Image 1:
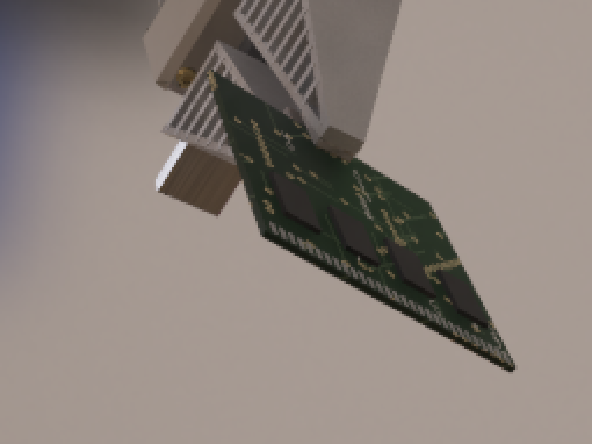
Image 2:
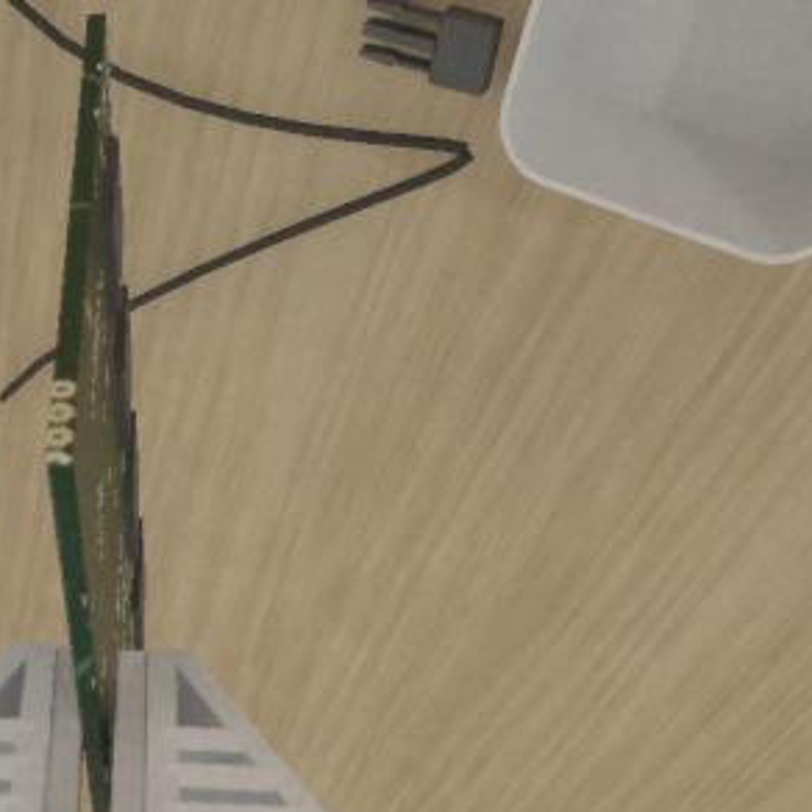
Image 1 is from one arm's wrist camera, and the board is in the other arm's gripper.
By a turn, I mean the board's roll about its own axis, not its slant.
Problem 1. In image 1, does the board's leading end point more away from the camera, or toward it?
toward

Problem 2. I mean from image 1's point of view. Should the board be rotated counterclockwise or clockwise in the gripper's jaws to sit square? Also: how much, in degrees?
counterclockwise, 6°

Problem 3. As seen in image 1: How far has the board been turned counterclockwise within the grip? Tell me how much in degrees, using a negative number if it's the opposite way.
-6

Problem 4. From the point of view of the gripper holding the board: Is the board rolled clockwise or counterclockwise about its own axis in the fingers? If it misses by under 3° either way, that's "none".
counterclockwise

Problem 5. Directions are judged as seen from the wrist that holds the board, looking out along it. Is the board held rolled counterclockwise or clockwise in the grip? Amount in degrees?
counterclockwise, 6°
